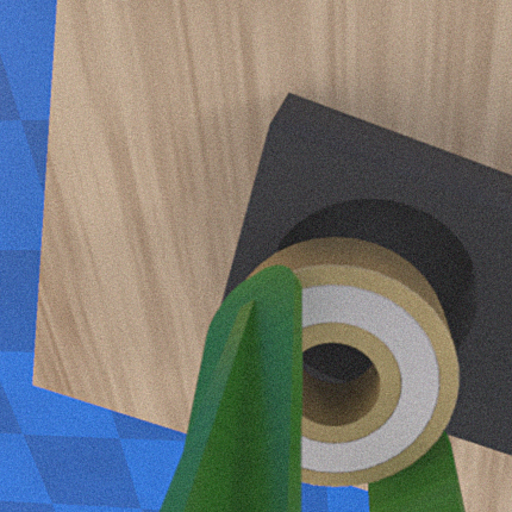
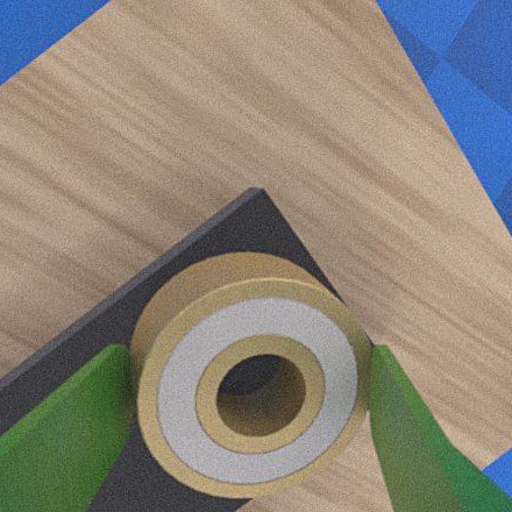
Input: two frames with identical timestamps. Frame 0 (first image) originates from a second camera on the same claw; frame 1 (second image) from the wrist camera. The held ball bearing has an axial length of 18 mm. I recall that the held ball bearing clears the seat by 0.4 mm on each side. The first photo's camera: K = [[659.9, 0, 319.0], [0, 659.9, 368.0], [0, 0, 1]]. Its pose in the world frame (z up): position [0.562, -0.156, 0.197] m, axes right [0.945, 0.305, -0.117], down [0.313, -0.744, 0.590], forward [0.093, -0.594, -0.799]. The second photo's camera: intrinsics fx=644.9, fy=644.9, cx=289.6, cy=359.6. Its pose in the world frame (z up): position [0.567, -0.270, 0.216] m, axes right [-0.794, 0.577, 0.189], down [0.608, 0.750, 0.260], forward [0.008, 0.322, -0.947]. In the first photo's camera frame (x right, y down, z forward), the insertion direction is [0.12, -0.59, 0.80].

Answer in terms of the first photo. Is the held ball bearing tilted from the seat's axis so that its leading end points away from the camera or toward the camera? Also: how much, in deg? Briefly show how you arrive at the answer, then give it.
If it were straight, the held ball bearing would be seen about 35° from end-on
It's seen about 24° from end-on
Its rear end leans 35 - 24 = 11° toward the camera, so its leading end points away from the camera
Answer: 11° away

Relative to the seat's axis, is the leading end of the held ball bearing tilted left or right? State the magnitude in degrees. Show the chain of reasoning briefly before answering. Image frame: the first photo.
Leading end at (335, 345)
10 mm back along its center line: (334, 367)
If it were straight, that would be at (330, 374)
The difference has a component of 2.4 px right
At about 5.12 px/mm, that's 2.4 / 5.12 = 0.5 mm
Its rear end leans asin(0.5 / 10) = 3° that way, so its leading end points left
Answer: 3° left

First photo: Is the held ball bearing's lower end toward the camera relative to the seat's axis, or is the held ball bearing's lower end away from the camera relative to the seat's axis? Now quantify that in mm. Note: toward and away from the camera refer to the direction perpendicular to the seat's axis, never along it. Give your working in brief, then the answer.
The first photo: leading end at (335, 345), seat at (369, 300)
The second photo: leading end at (240, 358), seat at (232, 374)
Let g be the gap along the axis, d the offset away from the first photo's camera, and s the offset to the right in the first photo
s ≈ -5.8 mm
In the first photo it looks 10.1 mm out along the axis: 0.51 g + 0.86 d + 0.03 s = 10.1
In the second photo it looks -2.5 mm out along the axis: 0.3 g - 0.82 d + 0.49 s = -2.5
Solving: g = 12.9 mm, d = 4.3 mm
Answer: 4.3 mm away
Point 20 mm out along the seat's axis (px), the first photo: (364, 352)
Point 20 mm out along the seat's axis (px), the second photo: (242, 402)
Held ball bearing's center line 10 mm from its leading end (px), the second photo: (252, 378)
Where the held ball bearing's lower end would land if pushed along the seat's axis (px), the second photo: (234, 344)
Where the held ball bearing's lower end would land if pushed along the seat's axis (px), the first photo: (341, 313)
